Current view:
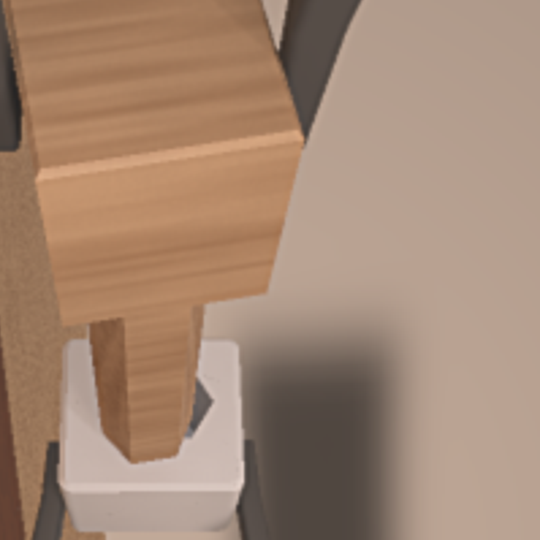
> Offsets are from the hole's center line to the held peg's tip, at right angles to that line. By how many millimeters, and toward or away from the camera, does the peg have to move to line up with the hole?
8.6 mm away from the camera.
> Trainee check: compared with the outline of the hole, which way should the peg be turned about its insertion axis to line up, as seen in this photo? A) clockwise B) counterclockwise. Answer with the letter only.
A
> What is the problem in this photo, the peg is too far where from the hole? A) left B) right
A
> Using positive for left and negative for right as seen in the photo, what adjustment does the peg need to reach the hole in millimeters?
-6.3 mm
